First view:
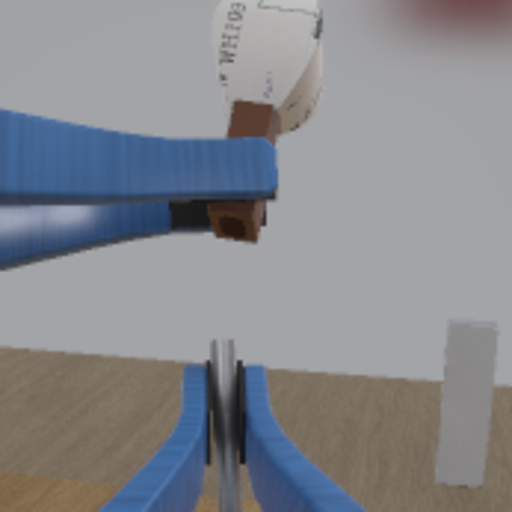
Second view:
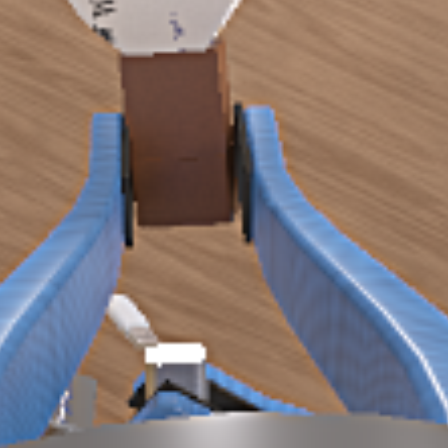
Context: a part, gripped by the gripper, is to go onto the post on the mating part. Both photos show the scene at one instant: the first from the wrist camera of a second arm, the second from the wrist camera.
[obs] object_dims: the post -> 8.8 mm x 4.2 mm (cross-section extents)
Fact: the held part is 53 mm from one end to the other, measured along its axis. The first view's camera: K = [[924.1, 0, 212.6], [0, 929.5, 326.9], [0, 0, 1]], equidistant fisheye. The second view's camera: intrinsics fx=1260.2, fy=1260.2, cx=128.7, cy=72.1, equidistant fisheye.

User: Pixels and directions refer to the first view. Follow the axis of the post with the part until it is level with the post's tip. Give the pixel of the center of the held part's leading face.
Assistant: [238, 340]
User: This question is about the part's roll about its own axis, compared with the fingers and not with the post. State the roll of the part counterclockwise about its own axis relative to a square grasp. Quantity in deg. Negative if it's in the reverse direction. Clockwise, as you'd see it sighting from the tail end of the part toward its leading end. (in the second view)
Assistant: -11
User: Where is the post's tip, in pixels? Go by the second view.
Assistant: [175, 354]
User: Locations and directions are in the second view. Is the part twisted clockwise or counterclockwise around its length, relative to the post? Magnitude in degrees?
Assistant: Clockwise, 11°
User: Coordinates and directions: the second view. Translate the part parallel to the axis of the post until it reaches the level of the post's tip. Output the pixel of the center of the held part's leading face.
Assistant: [191, 341]
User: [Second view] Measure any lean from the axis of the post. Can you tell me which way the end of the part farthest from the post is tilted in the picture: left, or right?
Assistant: Left
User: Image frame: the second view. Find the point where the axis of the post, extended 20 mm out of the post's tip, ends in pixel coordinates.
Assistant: [173, 236]
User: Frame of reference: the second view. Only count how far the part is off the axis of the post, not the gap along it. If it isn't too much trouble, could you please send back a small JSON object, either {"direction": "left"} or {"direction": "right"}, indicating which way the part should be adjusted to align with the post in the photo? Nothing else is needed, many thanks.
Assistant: {"direction": "left"}
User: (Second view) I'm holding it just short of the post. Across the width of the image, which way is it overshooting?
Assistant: To the right.
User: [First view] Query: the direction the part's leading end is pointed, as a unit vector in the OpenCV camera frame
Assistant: [-0.21, 0.94, -0.28]
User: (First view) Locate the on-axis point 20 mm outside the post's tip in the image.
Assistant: [216, 237]
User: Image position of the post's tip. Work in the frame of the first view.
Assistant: [221, 343]
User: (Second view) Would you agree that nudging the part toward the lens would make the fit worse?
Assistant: No
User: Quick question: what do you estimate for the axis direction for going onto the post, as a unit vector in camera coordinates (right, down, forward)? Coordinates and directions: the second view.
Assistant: [0.04, 0.90, 0.43]
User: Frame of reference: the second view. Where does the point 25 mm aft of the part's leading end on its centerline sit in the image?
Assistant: [170, 33]
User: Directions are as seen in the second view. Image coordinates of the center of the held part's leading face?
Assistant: [190, 217]
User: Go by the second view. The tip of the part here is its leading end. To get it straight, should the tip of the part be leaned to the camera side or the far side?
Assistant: Lean it 15° to the far side.
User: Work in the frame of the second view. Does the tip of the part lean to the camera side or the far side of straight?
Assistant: It leans to the camera side, by 15°.
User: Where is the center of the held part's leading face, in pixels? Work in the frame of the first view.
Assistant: [232, 227]
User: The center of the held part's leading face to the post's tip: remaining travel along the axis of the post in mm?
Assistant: 21 mm
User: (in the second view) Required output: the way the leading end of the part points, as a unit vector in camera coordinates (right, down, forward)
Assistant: [0.11, 0.98, 0.18]
